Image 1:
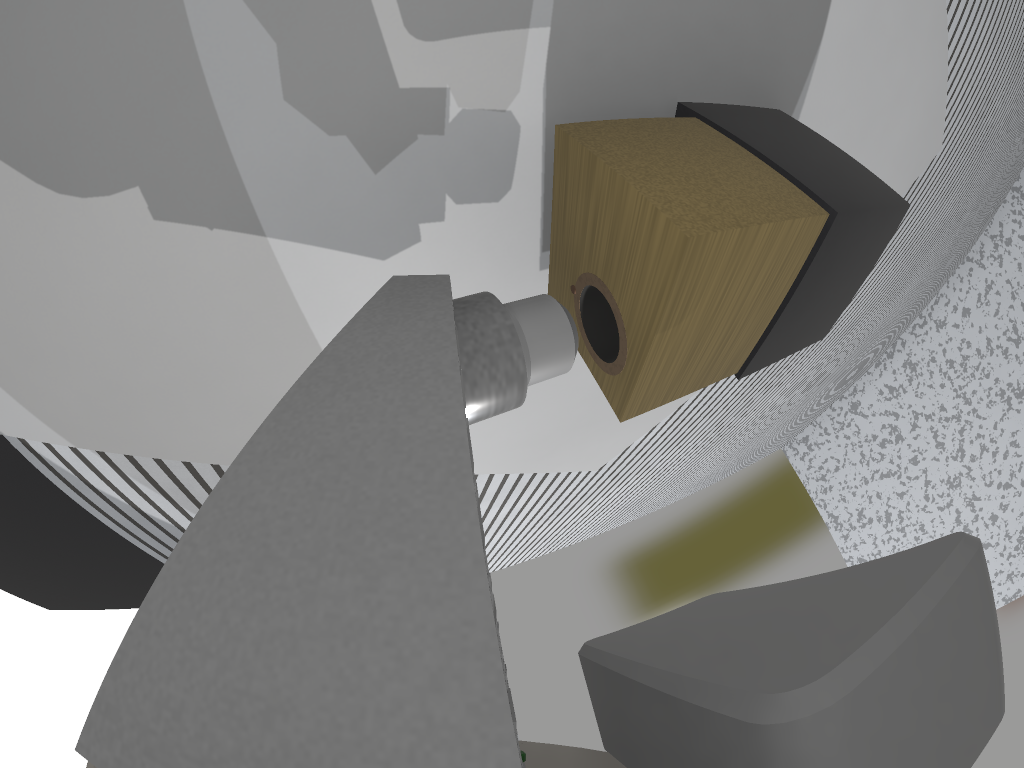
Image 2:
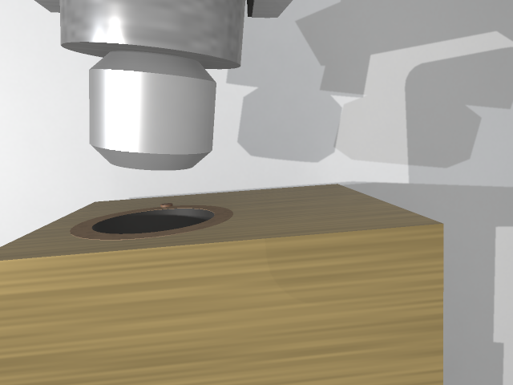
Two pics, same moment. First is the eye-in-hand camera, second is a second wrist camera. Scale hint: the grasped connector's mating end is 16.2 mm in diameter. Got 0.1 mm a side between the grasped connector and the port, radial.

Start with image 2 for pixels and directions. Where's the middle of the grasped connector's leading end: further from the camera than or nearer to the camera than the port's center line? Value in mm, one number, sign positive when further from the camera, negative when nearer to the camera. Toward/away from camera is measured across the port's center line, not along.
0.8
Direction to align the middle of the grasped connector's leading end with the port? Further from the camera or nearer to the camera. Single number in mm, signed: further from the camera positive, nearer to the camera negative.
-0.8
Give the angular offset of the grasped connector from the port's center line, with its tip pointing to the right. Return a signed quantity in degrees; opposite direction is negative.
-7
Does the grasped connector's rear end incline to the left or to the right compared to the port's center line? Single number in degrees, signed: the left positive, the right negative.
-7
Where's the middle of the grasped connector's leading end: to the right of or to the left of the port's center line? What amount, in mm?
0.4 mm right
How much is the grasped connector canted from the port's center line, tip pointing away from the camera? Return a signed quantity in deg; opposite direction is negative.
6
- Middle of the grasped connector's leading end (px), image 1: (562, 331)
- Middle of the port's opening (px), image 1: (598, 324)
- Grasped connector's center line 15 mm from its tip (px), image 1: (493, 351)
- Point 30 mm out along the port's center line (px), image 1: (456, 370)
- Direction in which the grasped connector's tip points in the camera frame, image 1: [0.89, -0.30, 0.34]
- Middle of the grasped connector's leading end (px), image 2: (152, 163)
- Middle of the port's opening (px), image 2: (155, 219)
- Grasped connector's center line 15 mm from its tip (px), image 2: (156, 49)
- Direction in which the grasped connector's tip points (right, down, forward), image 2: [-0.09, 0.97, 0.21]
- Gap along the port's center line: 7.8 mm
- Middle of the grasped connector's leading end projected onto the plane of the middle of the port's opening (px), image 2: (158, 218)
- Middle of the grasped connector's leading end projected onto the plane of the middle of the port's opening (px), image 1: (596, 320)
